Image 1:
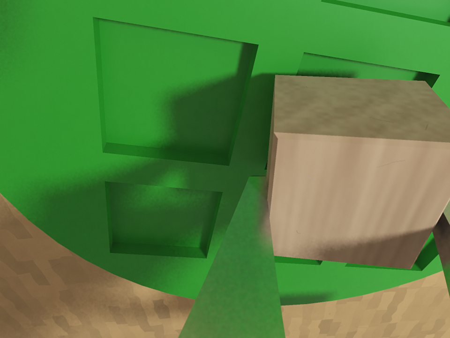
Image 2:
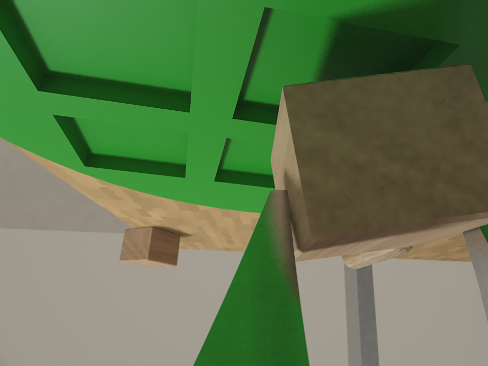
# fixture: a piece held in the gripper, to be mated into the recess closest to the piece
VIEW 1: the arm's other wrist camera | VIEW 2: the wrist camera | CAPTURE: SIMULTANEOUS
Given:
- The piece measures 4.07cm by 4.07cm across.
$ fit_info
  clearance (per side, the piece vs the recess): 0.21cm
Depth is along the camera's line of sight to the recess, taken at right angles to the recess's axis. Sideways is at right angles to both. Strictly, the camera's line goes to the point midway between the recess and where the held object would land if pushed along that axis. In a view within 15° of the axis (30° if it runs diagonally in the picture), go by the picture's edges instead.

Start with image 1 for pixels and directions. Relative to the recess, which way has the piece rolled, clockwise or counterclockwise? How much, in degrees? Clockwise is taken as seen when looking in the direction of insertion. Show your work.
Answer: Across its leading end, its midline runs from (272, 134) to (397, 141)
Matched to the recess, that would run from (274, 124) to (392, 151)
So it's rolled about 11° counterclockwise
=> Counterclockwise, 11 deg

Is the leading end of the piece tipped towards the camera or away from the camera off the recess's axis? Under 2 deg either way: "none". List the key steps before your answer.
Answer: Leading end at (333, 137)
30 mm back along its center line: (349, 202)
If it were straight, that would be at (370, 206)
The difference has a component of 10.9 px towards the camera
At about 2.58 px/mm, that's 10.9 / 2.58 = 4.2 mm
Its tail end leans asin(4.2 / 30) = 8° that way, so its leading end points away from the camera
=> Away

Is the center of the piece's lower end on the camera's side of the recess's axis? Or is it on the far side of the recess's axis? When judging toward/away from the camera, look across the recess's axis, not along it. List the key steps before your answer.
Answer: Image 1: leading end at (333, 137), recess at (344, 126)
Image 2: leading end at (350, 118), recess at (325, 88)
Let g be the gap along the axis, d the offset away from image 1's camera, and s the offset to the right in image 1
s ≈ -4.5 mm
In image 1 it looks 1.4 mm out along the axis: 0.64 g + 0.77 d + 0.02 s = 1.4
In image 2 it looks 8.3 mm out along the axis: 0.81 g - 0.54 d + 0.22 s = 8.3
Solving: g = 8.2 mm, d = -4.9 mm
=> Camera's side

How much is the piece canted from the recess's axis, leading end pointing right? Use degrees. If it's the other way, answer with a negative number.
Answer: 7

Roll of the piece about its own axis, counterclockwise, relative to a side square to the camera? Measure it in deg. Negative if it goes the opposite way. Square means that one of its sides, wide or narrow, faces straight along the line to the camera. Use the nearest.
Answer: -22

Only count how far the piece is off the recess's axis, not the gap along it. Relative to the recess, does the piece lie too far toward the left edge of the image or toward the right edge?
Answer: It lies too far toward the left edge.
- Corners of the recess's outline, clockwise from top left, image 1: (303, 52), (440, 74), (373, 180), (264, 169)
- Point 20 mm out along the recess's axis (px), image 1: (366, 163)
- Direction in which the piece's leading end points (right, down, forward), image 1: [0.13, -0.61, 0.78]
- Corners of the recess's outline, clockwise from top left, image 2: (264, 6), (461, 44), (362, 137), (232, 118)
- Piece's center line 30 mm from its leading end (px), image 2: (377, 228)
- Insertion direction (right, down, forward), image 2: [0.06, -0.93, 0.35]
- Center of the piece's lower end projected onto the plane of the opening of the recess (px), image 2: (348, 92)
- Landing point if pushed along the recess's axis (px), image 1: (326, 123)

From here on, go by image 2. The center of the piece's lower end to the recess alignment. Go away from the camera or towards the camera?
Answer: Towards

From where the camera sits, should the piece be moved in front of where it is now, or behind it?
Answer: in front
